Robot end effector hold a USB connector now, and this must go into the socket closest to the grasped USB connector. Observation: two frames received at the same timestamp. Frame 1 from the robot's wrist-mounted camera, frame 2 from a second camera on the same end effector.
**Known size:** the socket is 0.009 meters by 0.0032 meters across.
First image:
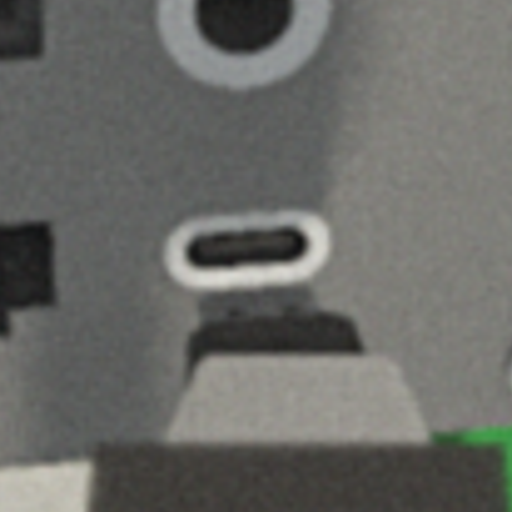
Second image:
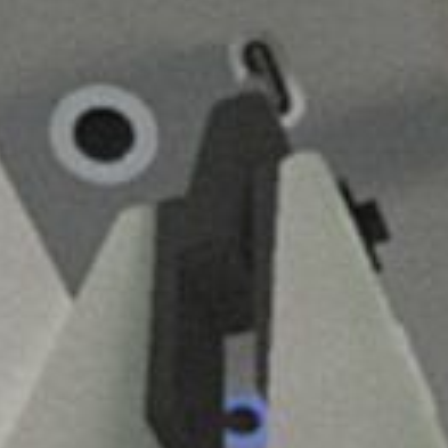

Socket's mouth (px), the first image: [247, 248]
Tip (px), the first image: [257, 302]
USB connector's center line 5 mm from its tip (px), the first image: [267, 339]
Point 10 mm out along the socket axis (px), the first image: [267, 329]
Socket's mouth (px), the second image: [266, 79]
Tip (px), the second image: [264, 110]
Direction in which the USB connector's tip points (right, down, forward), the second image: [0.12, -0.52, 0.85]
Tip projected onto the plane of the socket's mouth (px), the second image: [267, 81]
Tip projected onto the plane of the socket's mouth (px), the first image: [244, 248]
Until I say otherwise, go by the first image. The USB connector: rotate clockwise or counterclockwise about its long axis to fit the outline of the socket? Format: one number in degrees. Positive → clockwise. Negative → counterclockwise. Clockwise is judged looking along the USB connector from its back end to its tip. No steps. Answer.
0
